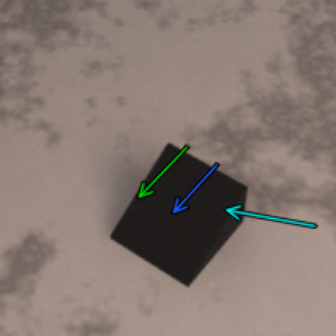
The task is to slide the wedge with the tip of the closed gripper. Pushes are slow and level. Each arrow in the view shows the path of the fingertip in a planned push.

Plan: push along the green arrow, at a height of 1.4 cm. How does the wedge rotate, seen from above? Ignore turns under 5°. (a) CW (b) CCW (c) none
b
